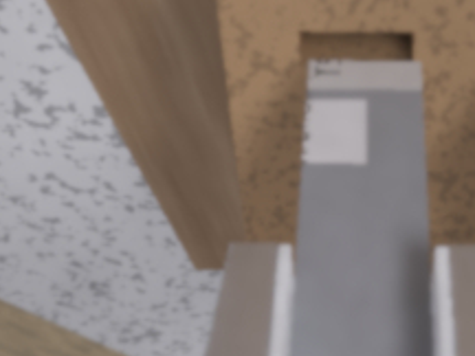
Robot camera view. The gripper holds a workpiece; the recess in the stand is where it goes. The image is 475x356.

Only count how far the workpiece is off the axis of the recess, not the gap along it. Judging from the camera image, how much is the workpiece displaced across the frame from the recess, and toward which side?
1.4 mm toward the right

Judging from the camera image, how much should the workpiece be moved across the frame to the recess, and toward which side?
1.4 mm toward the left

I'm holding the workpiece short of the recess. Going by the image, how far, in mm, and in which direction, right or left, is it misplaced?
1.4 mm, right

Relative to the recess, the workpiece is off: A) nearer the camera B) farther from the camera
B

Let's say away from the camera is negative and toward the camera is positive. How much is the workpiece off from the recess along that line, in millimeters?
-0.7 mm

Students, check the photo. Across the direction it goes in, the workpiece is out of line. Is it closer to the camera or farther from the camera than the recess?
Farther
